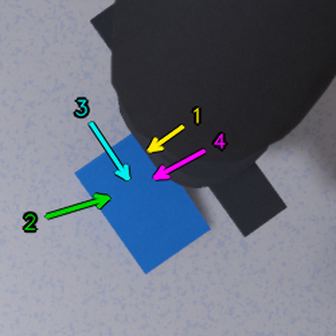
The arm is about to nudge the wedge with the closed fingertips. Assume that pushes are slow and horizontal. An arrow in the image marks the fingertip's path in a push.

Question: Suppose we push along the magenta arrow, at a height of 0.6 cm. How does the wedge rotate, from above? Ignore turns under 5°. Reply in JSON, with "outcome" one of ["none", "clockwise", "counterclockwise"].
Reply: {"outcome": "none"}
